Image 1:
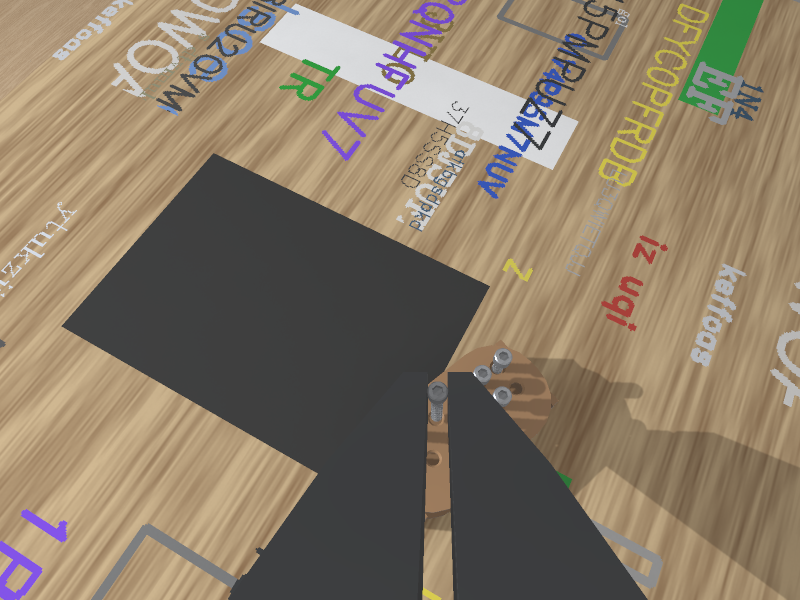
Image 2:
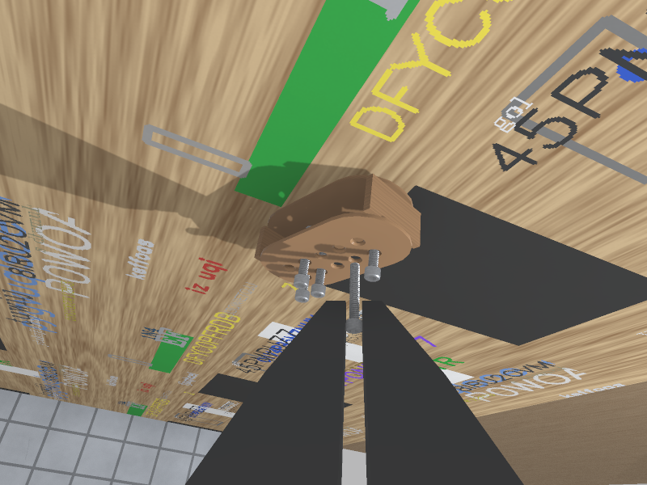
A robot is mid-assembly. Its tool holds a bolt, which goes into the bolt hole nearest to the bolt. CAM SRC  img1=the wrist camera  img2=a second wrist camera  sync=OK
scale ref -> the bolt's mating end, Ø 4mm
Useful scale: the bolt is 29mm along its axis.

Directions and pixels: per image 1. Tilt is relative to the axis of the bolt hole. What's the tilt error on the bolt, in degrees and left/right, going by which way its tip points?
4.2° right

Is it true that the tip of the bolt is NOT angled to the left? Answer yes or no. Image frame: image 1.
yes
